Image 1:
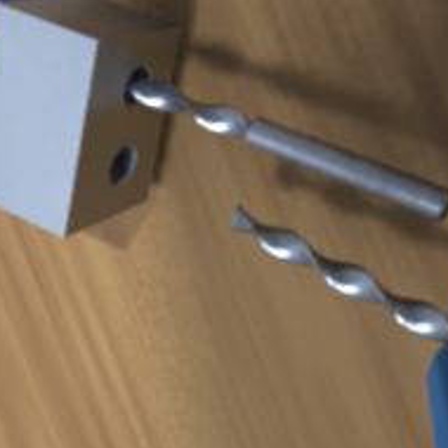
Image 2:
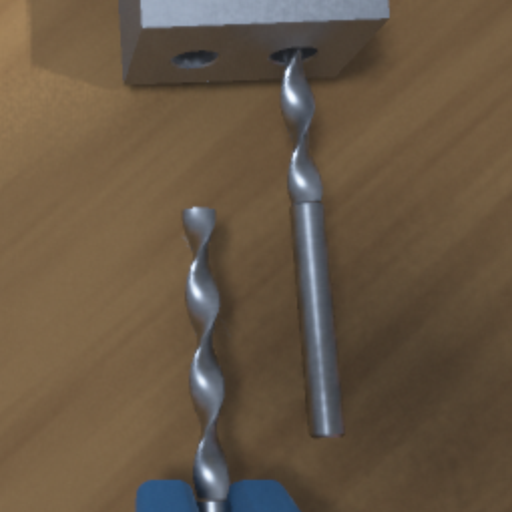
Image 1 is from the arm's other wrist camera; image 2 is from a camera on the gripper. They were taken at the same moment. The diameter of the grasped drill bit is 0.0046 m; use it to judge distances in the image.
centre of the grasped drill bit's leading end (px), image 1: [236, 217]
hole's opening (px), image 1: [123, 165]
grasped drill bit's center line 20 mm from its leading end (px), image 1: [345, 276]
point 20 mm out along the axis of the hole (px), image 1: [228, 211]
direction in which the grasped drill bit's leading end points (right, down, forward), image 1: [-0.82, -0.37, 0.44]
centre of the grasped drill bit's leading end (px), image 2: [198, 210]
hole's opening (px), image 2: [195, 59]
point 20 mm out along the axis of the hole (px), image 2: [205, 200]
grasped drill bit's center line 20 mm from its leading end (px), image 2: [205, 356]
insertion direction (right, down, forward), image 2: [-0.04, -0.99, 0.16]
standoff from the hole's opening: 21 mm
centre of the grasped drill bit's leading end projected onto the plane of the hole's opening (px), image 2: [187, 62]
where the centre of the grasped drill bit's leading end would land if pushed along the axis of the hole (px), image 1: [125, 169]
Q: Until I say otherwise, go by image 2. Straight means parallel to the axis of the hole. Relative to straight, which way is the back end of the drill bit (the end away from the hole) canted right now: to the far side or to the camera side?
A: Camera side
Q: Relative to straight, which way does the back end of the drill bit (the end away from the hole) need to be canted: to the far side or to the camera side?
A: Far side
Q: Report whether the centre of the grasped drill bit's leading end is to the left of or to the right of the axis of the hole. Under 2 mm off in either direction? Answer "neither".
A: neither
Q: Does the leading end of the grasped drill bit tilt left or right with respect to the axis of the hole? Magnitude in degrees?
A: right, 1.3°
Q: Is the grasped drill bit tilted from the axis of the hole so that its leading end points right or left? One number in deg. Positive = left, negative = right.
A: -1.3
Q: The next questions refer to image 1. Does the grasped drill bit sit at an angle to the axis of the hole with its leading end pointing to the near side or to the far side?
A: far side
